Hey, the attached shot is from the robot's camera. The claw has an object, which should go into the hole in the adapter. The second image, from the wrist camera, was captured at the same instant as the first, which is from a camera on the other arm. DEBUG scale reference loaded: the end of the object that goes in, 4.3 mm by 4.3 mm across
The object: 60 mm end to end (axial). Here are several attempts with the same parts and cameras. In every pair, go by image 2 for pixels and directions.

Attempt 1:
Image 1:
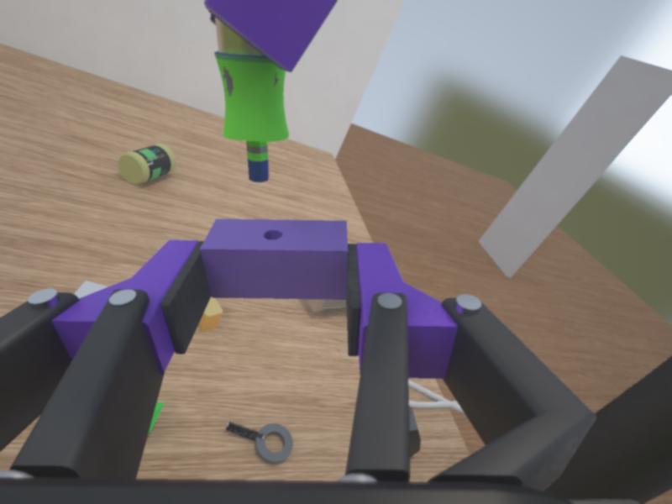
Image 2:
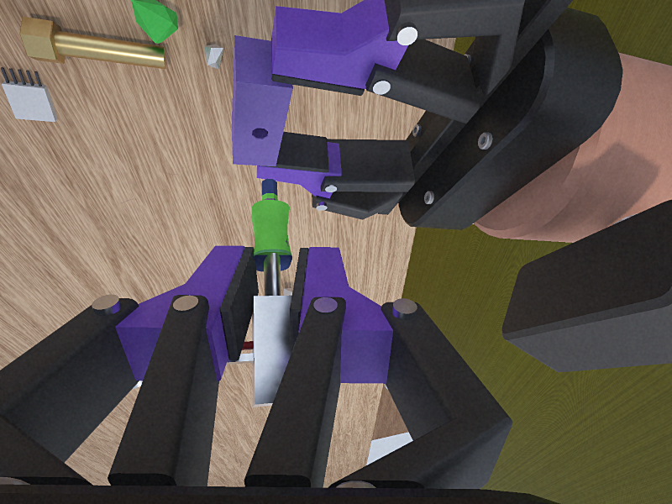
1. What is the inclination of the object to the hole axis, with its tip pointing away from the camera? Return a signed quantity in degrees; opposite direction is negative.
3
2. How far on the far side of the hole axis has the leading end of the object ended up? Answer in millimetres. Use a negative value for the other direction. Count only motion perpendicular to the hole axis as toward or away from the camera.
1.8
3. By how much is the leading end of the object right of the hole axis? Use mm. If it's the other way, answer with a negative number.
1.7

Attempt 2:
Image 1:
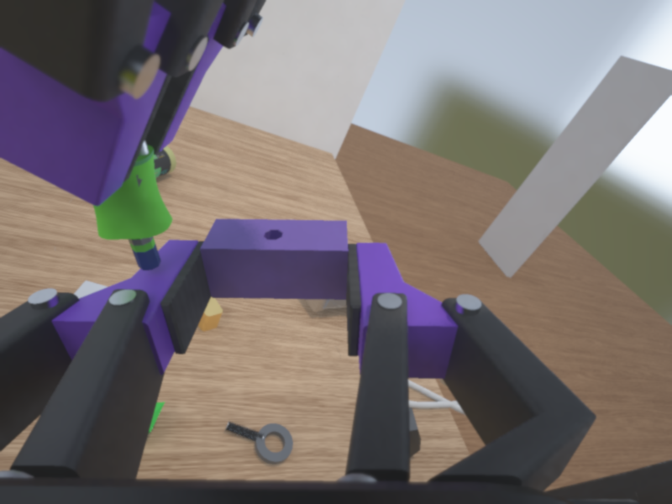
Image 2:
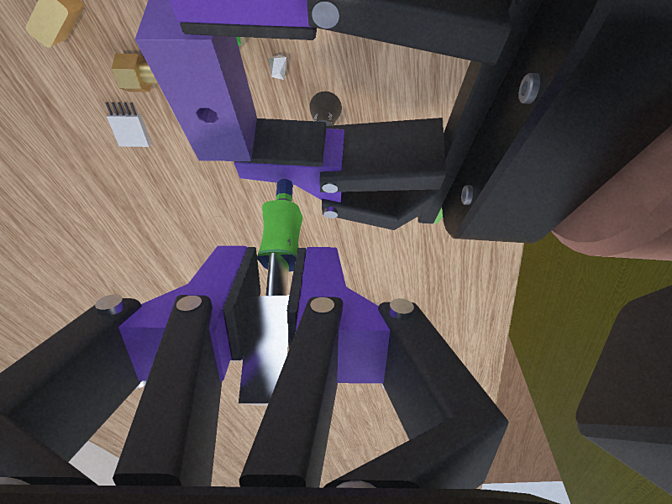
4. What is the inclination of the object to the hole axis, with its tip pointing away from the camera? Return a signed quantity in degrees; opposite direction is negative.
0
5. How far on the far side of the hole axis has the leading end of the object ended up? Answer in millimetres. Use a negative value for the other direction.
19.6
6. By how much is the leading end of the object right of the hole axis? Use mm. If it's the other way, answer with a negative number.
21.6

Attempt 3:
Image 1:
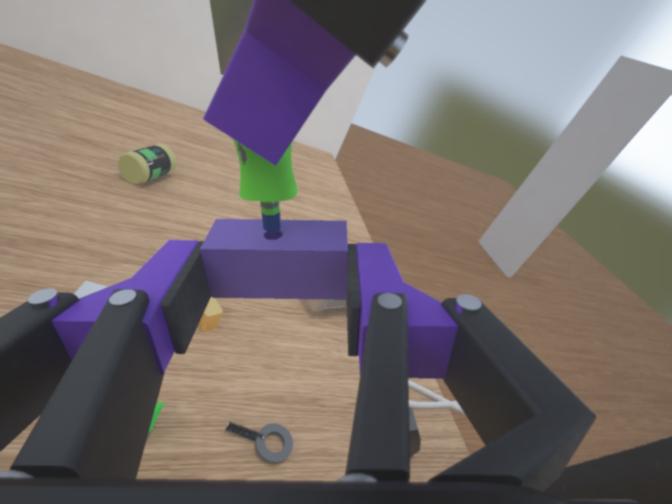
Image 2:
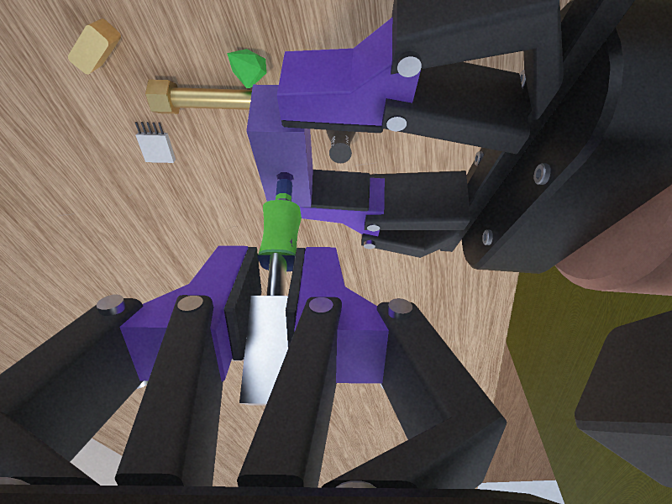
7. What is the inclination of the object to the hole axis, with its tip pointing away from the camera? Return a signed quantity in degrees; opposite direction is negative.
0
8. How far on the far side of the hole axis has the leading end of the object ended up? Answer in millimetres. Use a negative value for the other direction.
0.0
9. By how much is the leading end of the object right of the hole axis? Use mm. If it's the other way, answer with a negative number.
0.0

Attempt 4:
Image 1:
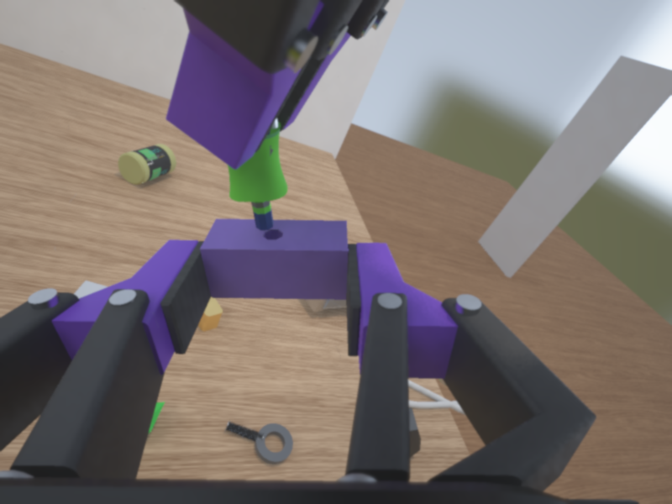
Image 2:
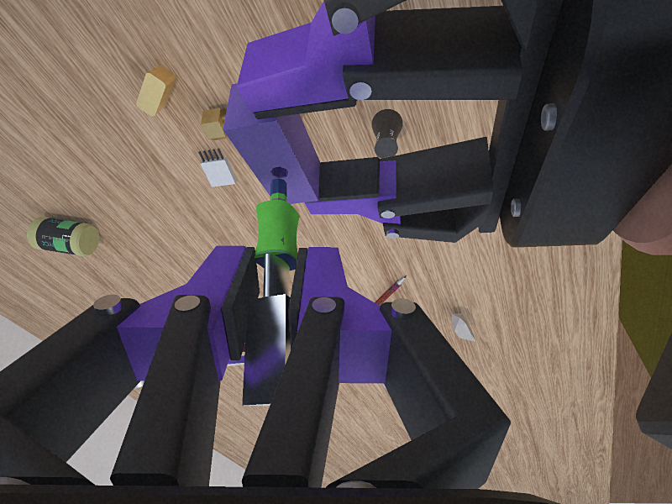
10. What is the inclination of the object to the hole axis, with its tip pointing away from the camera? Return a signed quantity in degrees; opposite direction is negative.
-1
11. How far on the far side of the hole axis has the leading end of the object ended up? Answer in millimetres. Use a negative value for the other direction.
2.2

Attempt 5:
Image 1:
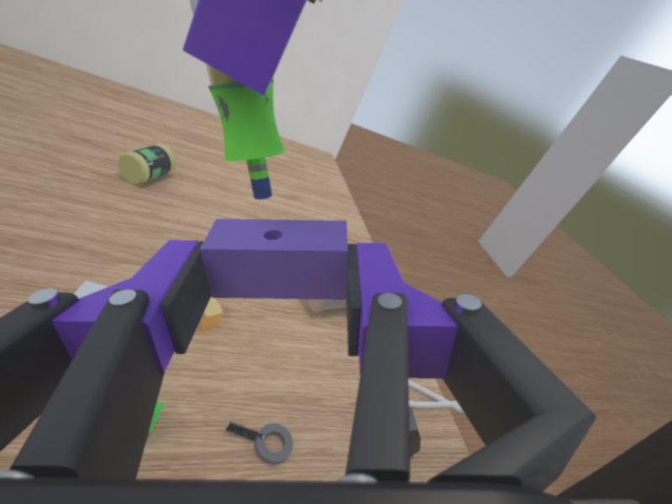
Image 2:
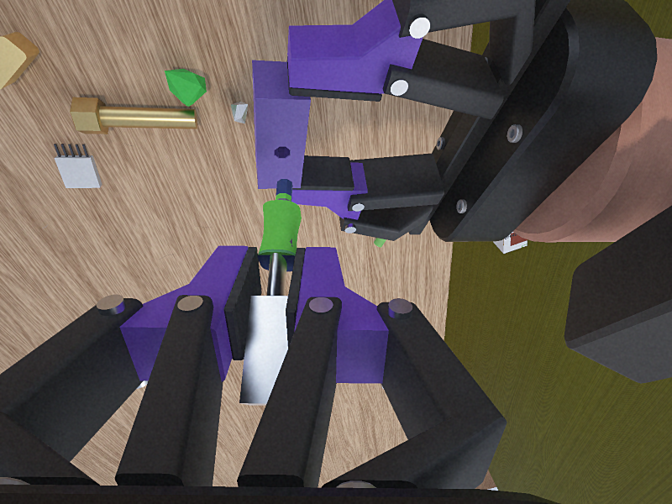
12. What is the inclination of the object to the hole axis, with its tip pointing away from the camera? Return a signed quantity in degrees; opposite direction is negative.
-5
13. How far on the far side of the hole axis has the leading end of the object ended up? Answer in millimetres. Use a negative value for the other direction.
1.5
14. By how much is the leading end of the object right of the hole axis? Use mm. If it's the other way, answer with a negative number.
-0.3

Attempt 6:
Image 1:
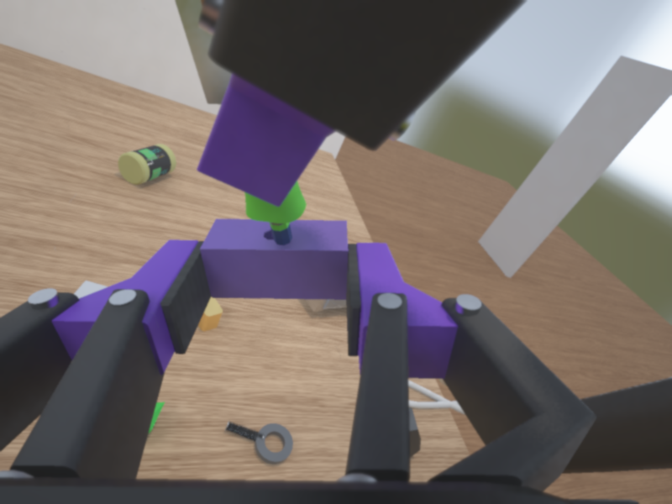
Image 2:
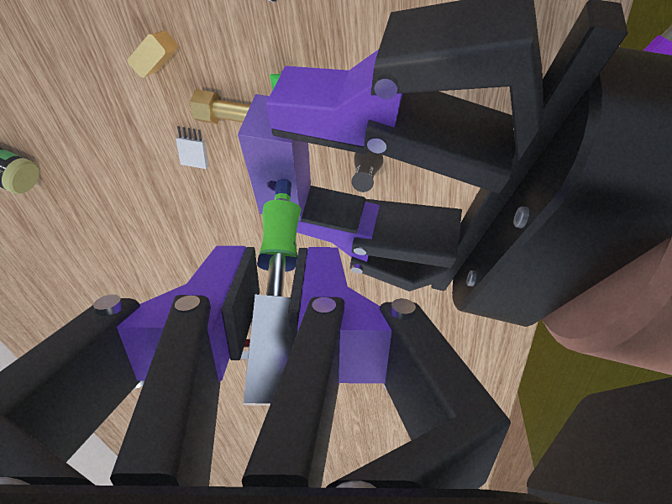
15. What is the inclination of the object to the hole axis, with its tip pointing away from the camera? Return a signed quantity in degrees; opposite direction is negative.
-1
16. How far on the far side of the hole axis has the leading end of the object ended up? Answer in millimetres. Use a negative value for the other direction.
-3.9
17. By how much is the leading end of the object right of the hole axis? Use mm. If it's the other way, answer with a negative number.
2.1
